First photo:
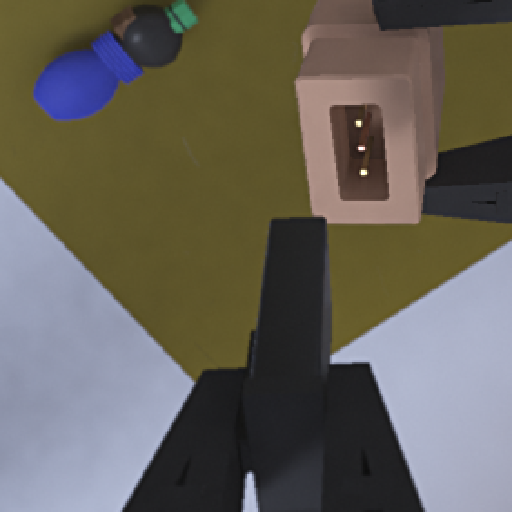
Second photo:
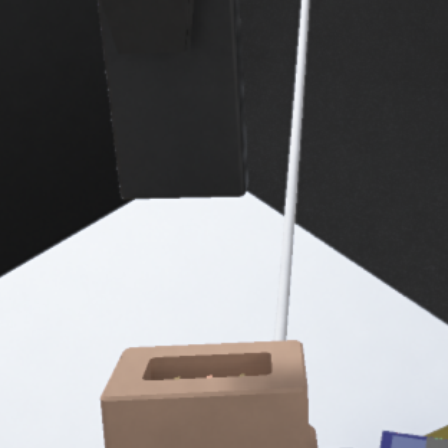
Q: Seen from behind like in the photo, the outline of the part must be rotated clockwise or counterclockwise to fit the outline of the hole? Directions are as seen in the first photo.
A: counterclockwise
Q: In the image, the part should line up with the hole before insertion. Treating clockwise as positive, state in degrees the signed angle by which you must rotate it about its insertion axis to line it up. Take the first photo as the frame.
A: -3°
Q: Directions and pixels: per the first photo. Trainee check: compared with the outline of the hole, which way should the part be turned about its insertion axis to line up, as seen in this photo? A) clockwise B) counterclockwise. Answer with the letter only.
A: B
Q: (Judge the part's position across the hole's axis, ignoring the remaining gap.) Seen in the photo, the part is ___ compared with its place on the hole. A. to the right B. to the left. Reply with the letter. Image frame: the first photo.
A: B
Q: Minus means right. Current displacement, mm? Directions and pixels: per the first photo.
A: 3.6 mm
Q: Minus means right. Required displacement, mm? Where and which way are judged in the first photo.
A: -3.6 mm
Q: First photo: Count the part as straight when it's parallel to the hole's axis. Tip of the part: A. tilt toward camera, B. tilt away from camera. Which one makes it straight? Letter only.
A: A
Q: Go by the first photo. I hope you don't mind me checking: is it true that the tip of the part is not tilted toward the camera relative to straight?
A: Yes
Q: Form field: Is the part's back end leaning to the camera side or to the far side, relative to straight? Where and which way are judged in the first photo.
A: The back end leans 2° to the camera side.
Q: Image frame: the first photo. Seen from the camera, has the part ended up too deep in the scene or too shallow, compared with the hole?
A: Too deep
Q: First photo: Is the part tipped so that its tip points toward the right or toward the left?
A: Its tip points toward the left.
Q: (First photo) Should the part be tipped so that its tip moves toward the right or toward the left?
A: Its tip should move toward the right.
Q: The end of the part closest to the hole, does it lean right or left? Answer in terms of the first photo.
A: It leans left.
